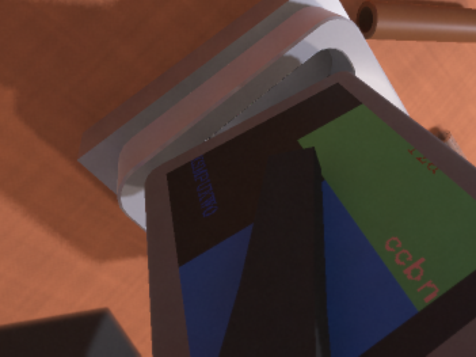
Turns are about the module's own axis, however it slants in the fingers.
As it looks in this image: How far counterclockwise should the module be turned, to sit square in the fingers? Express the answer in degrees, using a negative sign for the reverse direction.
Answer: -4

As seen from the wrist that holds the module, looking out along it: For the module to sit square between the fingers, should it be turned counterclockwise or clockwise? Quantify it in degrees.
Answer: clockwise, 4°

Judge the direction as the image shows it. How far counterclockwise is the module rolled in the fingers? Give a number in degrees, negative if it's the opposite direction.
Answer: 4
